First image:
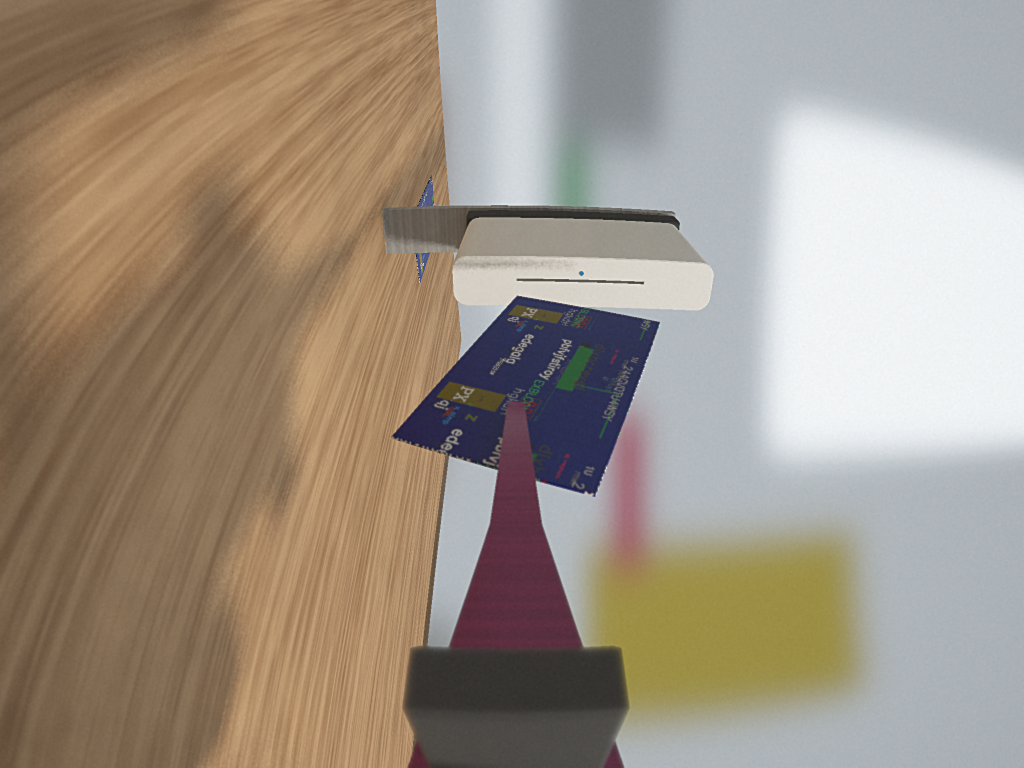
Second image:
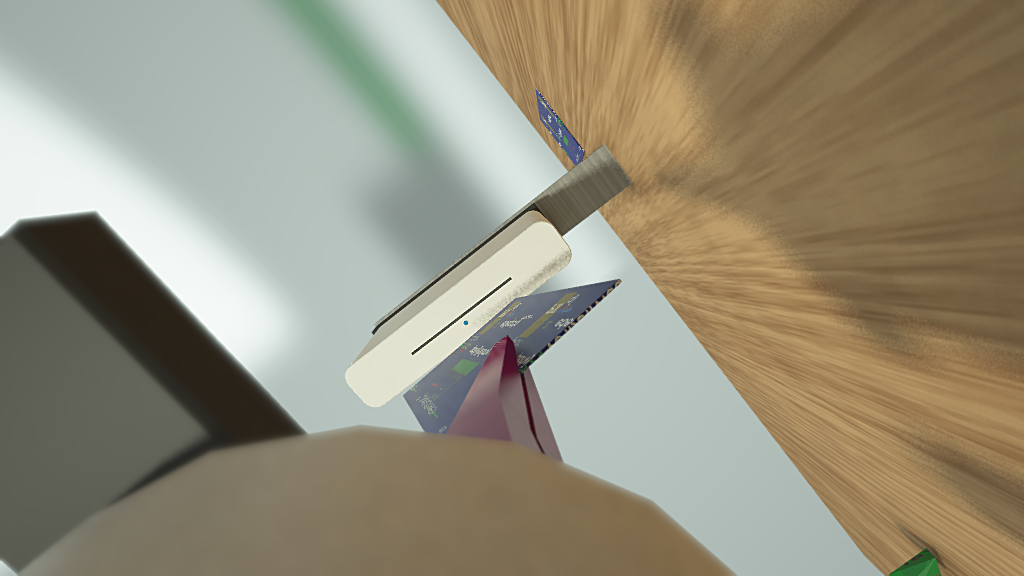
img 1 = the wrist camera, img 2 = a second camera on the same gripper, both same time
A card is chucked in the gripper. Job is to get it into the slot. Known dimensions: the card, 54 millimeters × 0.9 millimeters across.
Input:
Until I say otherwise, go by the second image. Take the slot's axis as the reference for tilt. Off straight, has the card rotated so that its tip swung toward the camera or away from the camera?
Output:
Away from the camera

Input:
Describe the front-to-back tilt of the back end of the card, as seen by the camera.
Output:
Leaning toward the camera

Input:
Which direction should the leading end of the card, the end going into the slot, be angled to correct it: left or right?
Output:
right

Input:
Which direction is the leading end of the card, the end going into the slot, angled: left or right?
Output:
left

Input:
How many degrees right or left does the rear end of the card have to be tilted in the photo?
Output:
10° left.

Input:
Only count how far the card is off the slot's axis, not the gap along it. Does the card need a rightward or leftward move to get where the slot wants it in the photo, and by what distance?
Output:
Leftward, 3.0 mm

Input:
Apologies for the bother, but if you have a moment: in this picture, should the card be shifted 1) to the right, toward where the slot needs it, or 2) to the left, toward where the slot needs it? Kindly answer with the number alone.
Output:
2

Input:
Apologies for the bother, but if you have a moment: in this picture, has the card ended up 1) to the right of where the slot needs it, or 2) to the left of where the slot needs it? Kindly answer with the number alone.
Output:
1

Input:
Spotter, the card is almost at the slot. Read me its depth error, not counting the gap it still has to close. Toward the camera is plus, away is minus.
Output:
-1.0 mm
